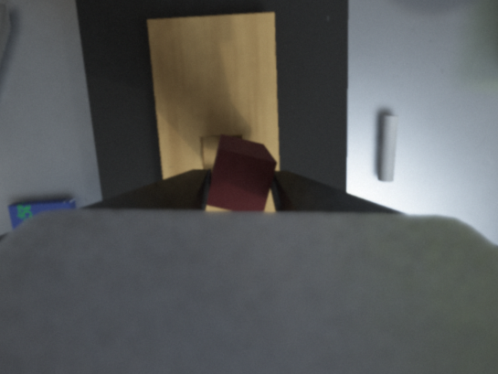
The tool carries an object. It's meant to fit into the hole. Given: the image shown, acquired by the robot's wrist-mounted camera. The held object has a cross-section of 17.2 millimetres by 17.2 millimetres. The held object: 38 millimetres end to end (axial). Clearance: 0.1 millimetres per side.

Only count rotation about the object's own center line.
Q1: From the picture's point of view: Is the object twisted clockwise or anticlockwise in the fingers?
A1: clockwise
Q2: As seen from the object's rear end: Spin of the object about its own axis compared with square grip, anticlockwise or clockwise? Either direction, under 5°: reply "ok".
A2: clockwise
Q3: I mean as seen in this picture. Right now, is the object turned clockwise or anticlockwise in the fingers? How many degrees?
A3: 13° clockwise
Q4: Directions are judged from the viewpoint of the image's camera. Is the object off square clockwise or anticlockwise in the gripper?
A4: clockwise
